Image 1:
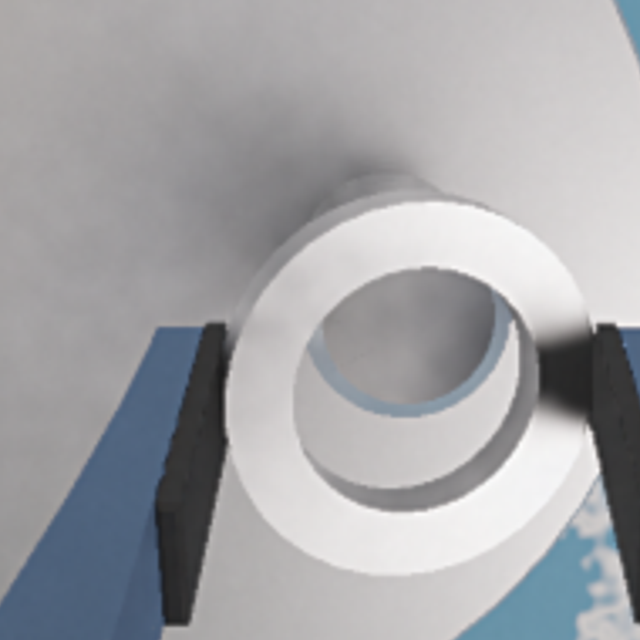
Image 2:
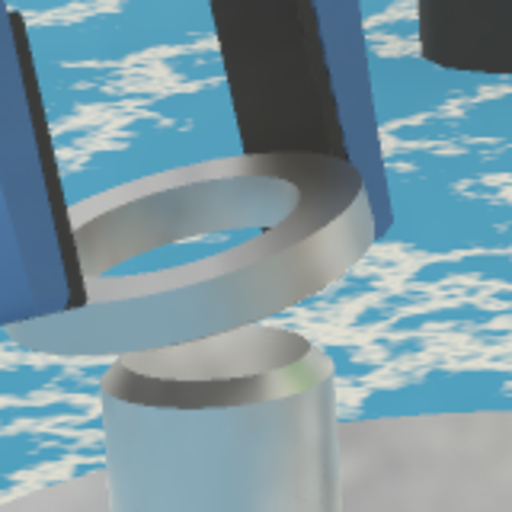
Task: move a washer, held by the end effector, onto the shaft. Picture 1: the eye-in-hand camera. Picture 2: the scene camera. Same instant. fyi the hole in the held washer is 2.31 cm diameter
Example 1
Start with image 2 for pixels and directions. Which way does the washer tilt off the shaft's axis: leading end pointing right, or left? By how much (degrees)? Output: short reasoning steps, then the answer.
Leading end at [191, 277]
10 mm back along its center line: [163, 176]
If it were straight, that would be at [184, 171]
The difference has a component of 21.5 px left
At about 11.13 px/mm, that's 21.5 / 11.13 = 1.9 mm
Its tail end leans asin(1.9 / 10) = 11° that way, so its leading end points right
Answer: 11° right
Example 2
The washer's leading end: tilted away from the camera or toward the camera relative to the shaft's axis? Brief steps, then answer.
If it were straight, the washer would be seen about 75° from end-on
It's seen about 71° from end-on
Its tail end leans 75 - 71 = 4° toward the camera, so its leading end points away from the camera
Answer: Away
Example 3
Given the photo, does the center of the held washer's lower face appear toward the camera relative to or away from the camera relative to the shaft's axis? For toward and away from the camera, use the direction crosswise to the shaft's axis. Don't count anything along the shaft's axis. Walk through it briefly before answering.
Image 2: leading end at [191, 277], shaft at [215, 352]
Image 1: leading end at [403, 370], shaft at [409, 317]
Let g be the gap along the axis, d the offset away from image 2's camera, and s the offset to the right in image 2
s ≈ -1.7 mm
In image 2 it looks 7.0 mm out along the axis: 0.96 g + 0.29 d = 7.0
In image 1 it looks -2.2 mm across the axis (right is positive): -0.9 d - 0.43 s = -2.2
Solving: g = 6.3 mm, d = 3.3 mm
Answer: Away
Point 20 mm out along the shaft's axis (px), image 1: [429, 373]
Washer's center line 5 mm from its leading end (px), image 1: [418, 390]
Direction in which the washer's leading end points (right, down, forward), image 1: [-0.26, -0.12, 0.96]
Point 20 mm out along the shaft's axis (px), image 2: [201, 138]
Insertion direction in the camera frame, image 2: [0.04, 0.97, 0.24]
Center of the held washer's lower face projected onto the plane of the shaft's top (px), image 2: [196, 343]
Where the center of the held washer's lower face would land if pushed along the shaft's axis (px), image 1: [398, 353]
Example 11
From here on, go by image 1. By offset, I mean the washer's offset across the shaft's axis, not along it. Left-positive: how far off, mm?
1.0 mm
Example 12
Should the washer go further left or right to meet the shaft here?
right
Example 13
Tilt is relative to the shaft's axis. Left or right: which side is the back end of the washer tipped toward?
Right
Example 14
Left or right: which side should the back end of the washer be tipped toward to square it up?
Left
